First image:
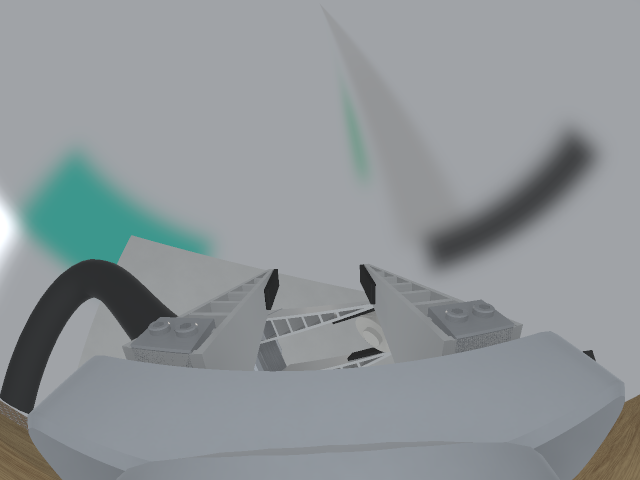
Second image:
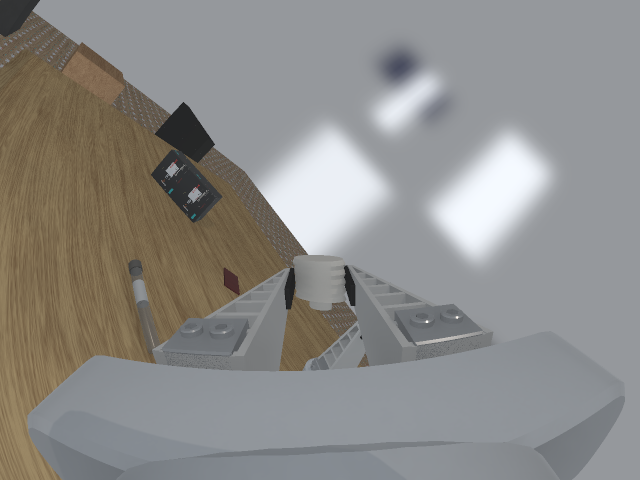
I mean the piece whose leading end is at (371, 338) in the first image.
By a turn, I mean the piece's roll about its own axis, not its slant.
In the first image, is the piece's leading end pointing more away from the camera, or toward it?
toward
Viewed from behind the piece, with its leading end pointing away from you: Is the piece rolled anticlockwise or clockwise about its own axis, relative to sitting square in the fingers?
clockwise
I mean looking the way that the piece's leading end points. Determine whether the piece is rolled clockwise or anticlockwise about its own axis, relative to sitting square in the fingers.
clockwise
